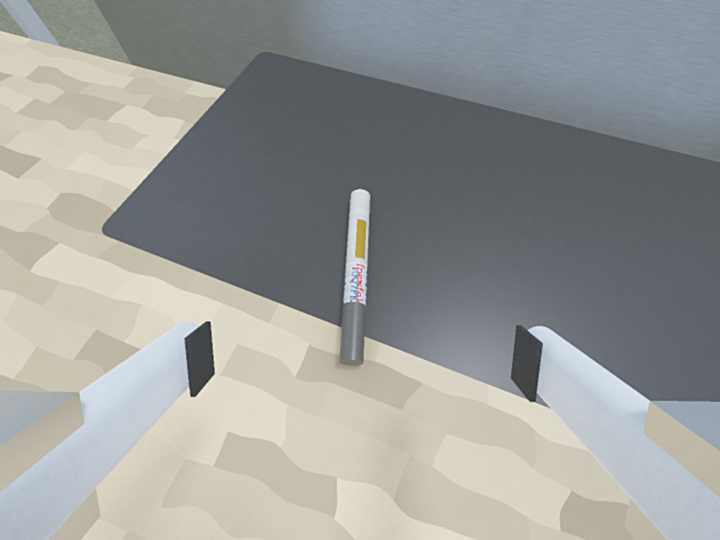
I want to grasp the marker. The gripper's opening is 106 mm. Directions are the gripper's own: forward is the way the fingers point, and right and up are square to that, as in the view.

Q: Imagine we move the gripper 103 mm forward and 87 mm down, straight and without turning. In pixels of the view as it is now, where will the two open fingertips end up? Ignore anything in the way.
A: (286, 400) and (438, 403)

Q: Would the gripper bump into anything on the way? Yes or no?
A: Yes
